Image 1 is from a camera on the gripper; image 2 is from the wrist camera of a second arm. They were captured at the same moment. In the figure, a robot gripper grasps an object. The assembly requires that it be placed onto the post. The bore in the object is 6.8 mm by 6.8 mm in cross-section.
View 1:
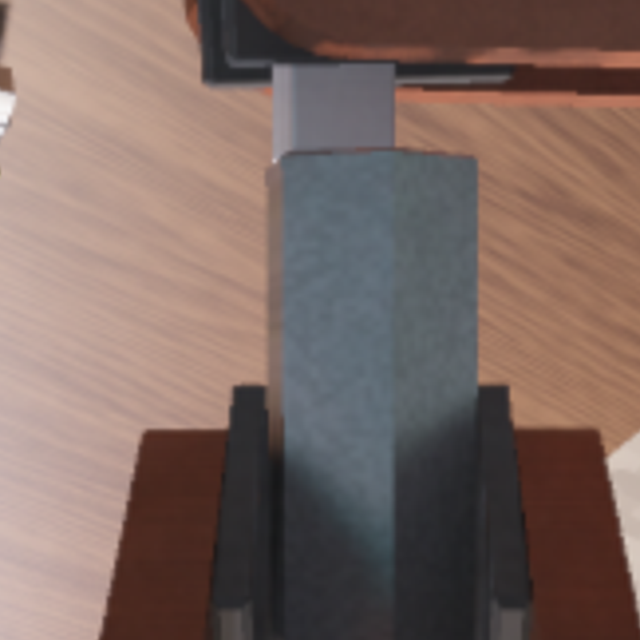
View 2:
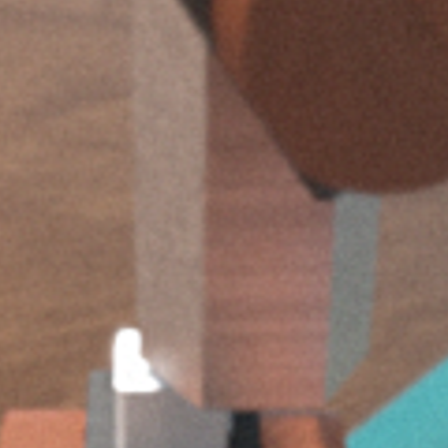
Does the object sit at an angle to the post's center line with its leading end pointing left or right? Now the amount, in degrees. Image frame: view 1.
0°
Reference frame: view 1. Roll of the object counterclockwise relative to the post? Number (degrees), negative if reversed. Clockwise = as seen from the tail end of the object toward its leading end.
+3
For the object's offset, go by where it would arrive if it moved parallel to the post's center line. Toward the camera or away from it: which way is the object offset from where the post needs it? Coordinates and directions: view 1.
Toward
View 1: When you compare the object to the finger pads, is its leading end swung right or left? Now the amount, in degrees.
0°
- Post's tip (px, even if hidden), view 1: (332, 157)
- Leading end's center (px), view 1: (369, 159)
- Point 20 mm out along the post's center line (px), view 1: (334, 486)
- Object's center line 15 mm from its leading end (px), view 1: (370, 417)
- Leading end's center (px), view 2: (253, 359)
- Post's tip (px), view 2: (173, 359)
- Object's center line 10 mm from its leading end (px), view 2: (258, 196)
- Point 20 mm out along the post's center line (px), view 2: (173, 16)
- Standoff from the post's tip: 0.7 mm
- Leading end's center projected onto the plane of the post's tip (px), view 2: (252, 370)
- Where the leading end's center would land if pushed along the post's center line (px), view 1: (369, 148)
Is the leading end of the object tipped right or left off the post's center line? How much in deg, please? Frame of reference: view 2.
0°
